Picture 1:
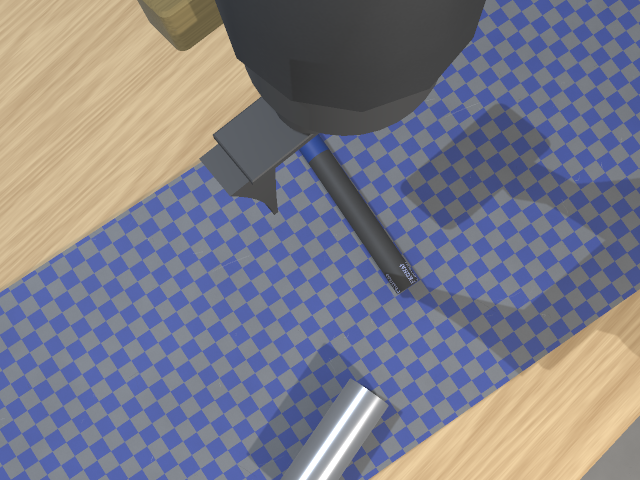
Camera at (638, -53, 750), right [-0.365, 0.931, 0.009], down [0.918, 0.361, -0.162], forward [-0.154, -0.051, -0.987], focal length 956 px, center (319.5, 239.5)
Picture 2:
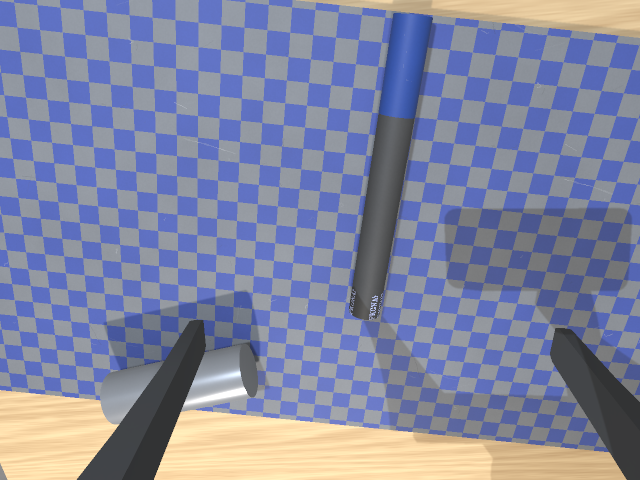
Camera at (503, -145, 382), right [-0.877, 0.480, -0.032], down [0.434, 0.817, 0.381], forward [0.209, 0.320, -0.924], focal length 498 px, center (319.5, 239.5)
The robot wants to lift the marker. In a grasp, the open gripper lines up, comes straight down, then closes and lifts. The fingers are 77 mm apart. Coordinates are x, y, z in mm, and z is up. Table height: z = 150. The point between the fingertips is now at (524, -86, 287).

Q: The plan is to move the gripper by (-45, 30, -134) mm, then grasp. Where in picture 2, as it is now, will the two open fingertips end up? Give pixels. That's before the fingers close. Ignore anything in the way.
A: (388, 186) and (553, 189)

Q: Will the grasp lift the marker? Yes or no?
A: No

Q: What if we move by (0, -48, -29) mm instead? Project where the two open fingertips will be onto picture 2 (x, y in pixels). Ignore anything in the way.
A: (127, 122) and (440, 126)
